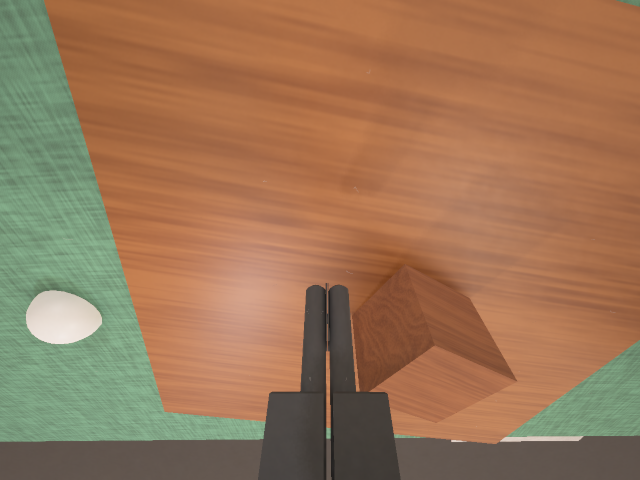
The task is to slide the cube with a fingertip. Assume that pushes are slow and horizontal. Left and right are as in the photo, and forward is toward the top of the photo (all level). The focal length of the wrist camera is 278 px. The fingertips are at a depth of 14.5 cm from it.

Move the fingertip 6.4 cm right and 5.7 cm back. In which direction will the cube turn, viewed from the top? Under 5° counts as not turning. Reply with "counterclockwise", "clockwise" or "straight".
straight
